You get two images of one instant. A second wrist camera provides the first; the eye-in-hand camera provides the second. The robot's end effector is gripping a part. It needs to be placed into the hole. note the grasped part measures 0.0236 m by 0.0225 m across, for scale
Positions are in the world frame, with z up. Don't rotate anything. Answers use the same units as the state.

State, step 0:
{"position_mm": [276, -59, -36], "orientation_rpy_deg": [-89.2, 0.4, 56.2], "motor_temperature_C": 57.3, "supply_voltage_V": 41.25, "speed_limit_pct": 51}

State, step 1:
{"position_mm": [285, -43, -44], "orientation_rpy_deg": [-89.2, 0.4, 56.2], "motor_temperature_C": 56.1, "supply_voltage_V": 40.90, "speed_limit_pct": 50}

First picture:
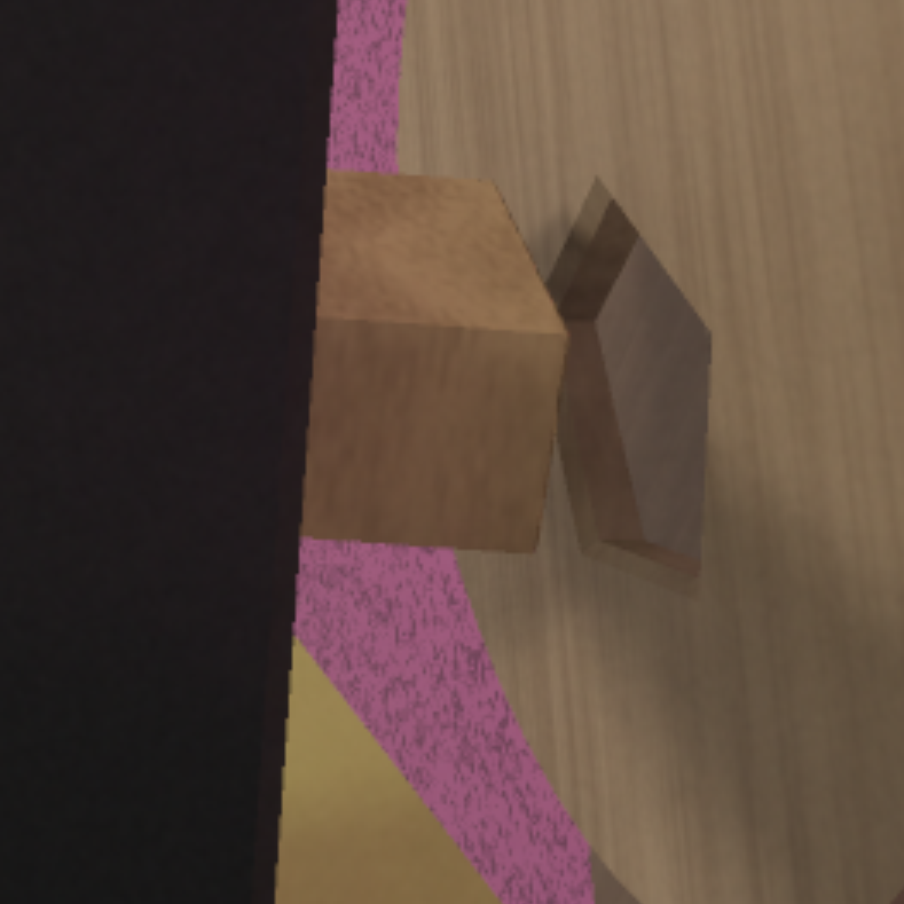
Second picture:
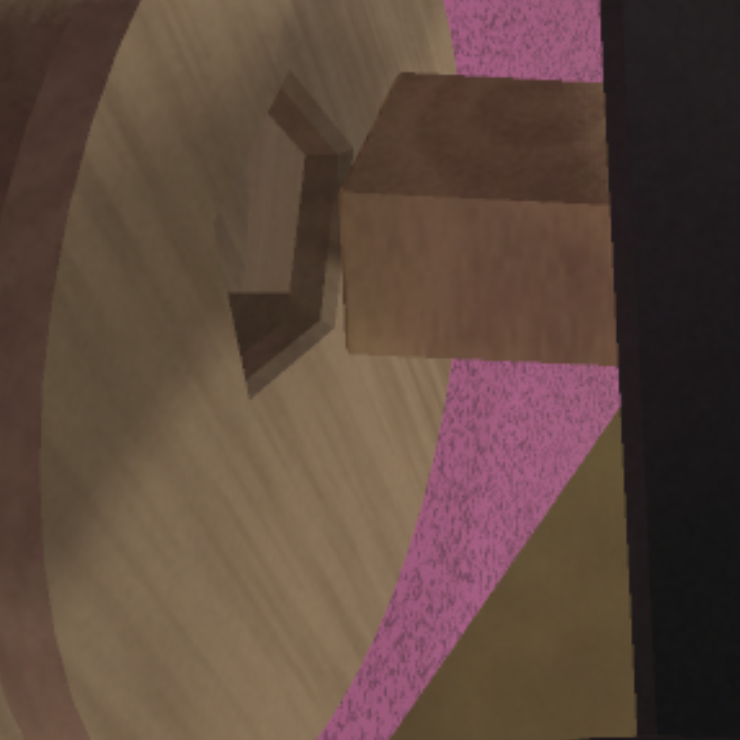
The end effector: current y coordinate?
-43
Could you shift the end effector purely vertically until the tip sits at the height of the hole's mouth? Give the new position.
[285, -43, -51]
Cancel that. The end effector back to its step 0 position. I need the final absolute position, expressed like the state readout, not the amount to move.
[276, -59, -36]
